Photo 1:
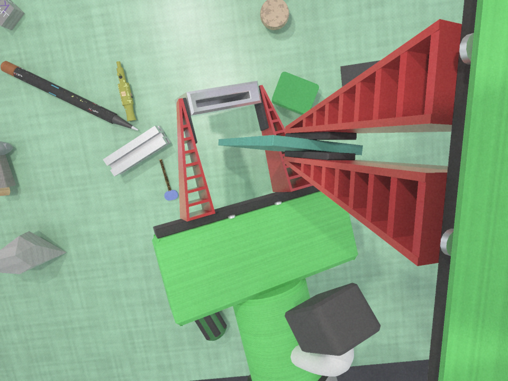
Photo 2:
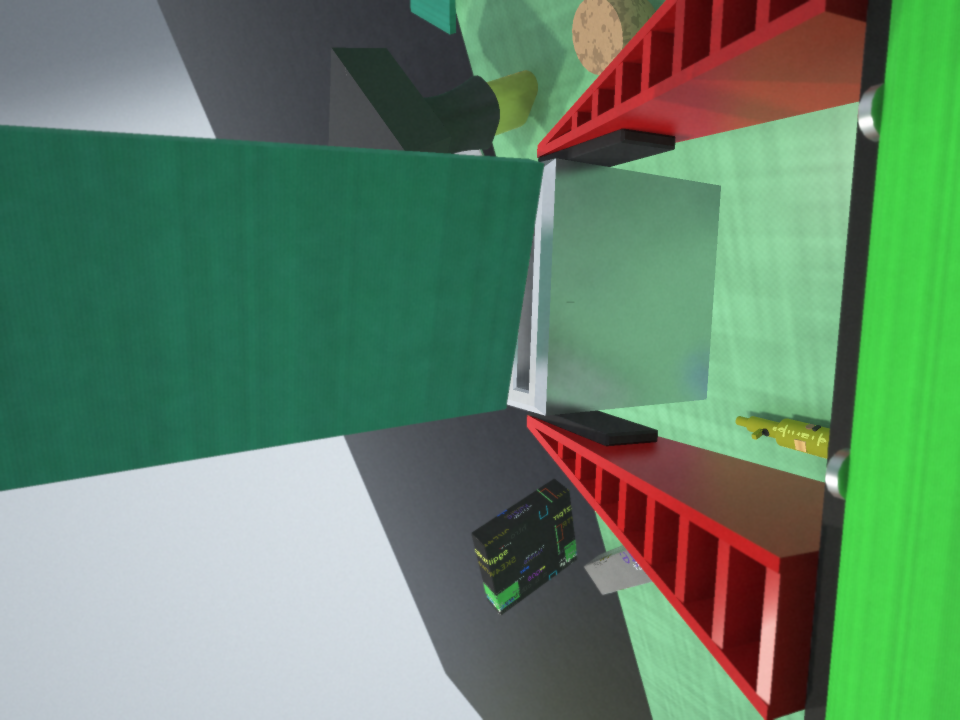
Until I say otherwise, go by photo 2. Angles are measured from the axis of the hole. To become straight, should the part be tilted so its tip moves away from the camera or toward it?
It should be tilted so its tip moves away from the camera.
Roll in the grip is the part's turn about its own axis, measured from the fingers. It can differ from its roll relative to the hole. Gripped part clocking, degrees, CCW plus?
-4°
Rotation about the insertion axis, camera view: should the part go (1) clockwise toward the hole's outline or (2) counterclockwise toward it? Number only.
2
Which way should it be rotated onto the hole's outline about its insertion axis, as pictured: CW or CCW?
CCW
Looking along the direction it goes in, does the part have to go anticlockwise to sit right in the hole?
Yes
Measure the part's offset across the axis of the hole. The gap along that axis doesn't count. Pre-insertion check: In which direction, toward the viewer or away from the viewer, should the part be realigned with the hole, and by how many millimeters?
Away from the viewer, 30.6 mm
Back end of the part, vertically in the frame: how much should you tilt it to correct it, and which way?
4°, up
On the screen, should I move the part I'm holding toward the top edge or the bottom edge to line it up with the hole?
bottom
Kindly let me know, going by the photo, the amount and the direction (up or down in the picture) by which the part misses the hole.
Up, 1.1 mm
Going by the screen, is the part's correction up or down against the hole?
The correction is down on the screen.
